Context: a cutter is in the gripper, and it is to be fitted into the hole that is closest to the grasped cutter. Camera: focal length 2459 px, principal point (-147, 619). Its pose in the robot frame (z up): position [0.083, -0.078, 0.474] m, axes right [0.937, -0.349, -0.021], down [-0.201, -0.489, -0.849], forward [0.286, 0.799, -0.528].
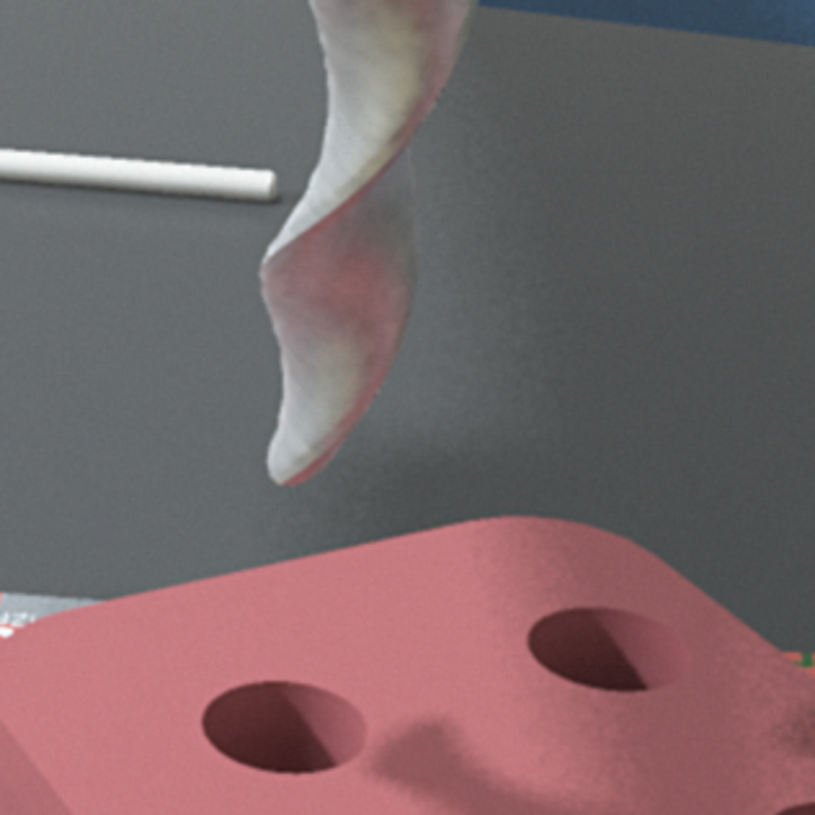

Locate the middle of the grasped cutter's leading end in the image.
(310, 436)
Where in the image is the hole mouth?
(284, 726)
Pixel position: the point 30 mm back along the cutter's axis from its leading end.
(376, 61)
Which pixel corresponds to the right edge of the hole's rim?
(368, 734)
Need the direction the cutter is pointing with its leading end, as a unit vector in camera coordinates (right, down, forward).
[0.03, 0.60, 0.80]
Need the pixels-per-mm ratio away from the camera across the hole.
8.3
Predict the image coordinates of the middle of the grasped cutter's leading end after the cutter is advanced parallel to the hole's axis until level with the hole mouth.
(284, 726)
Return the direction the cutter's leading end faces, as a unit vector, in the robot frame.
[0.14, 0.34, -0.93]
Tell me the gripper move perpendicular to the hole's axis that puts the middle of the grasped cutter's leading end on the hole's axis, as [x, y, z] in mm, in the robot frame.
[0.0, 0.0, 0.0]
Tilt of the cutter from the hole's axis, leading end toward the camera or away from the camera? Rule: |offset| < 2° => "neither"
away
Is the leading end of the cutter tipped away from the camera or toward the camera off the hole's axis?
away
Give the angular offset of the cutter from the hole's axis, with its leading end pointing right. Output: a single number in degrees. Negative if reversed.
-3
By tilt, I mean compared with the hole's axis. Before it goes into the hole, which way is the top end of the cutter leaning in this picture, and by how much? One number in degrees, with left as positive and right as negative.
-3°
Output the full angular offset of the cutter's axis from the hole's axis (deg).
21°
